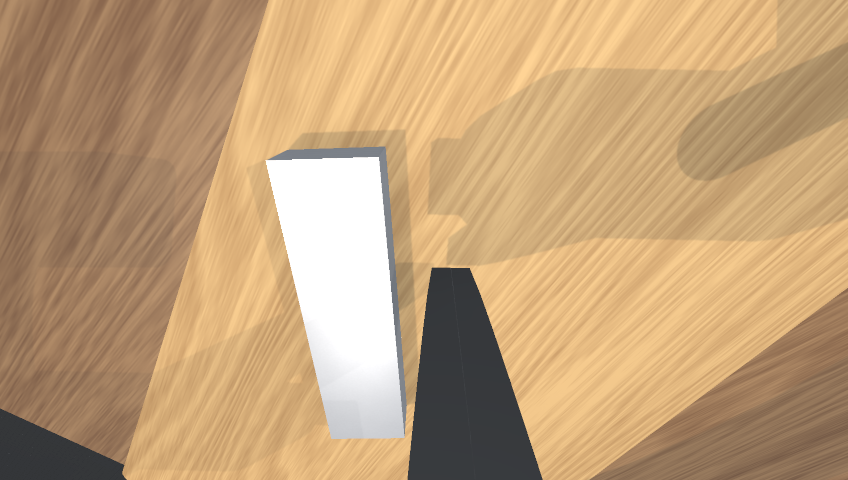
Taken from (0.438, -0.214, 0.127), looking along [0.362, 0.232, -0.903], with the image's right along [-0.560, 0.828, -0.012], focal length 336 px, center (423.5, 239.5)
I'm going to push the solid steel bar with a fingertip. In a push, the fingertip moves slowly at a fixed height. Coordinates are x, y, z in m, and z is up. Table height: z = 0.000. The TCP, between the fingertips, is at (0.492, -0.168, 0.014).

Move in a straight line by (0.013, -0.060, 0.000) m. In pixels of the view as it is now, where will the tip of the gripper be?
(295, 222)

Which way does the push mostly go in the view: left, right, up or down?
left

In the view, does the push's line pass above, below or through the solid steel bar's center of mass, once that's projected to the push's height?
Above it

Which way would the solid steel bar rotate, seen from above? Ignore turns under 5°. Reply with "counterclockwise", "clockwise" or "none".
counterclockwise
